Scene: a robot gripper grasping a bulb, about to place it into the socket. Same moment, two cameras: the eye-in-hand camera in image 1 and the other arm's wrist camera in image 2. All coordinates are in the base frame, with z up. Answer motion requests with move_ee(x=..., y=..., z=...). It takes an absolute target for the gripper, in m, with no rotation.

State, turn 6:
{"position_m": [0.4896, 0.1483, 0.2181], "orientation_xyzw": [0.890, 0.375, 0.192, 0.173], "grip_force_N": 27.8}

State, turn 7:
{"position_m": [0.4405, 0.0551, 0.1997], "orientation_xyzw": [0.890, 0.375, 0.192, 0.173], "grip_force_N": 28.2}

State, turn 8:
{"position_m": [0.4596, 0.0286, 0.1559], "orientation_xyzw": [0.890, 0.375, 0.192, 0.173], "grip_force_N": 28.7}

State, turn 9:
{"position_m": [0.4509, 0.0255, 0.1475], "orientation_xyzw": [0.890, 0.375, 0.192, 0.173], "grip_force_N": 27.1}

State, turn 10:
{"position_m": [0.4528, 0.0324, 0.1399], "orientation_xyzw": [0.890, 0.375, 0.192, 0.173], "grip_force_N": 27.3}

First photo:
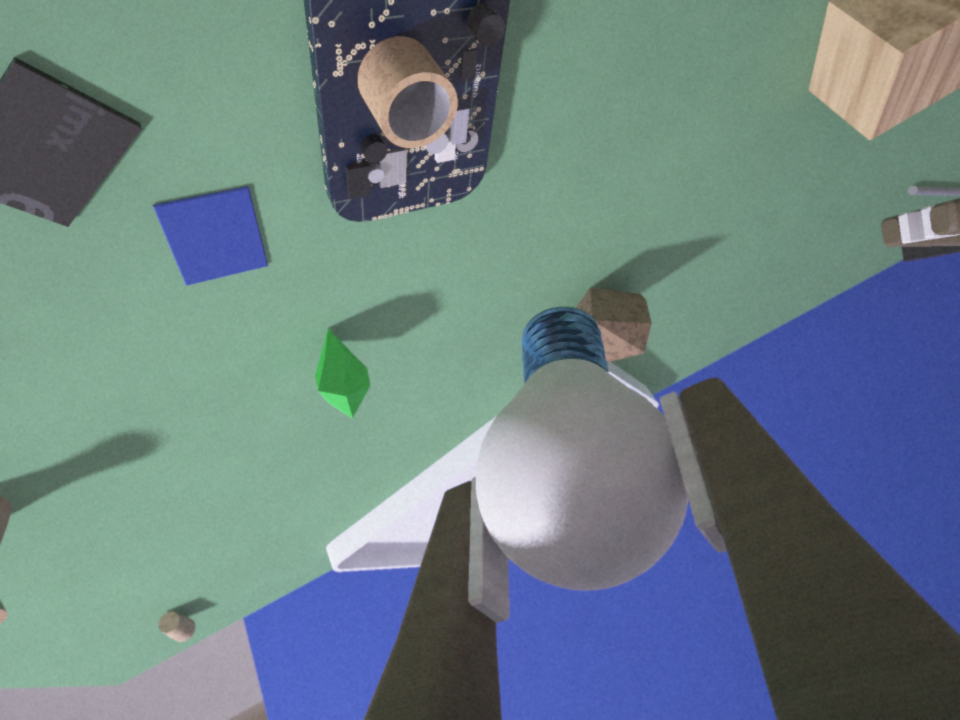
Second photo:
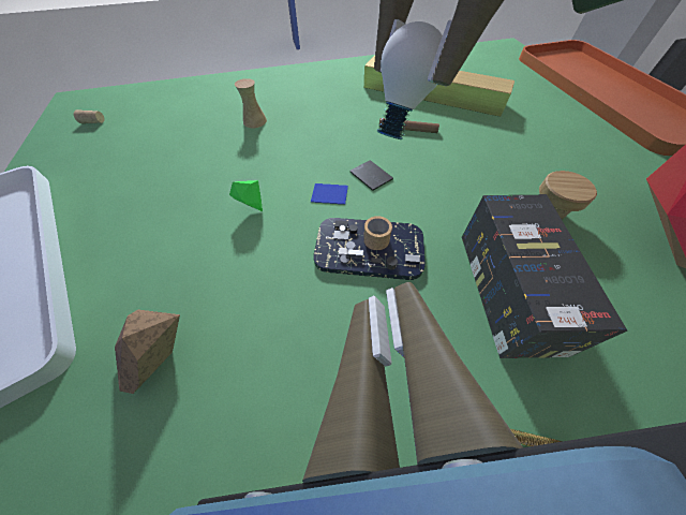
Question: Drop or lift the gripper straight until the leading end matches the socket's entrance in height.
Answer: move_ee(x=0.4528, y=0.0324, z=0.0726)
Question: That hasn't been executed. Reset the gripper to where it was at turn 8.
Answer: move_ee(x=0.4596, y=0.0286, z=0.1559)
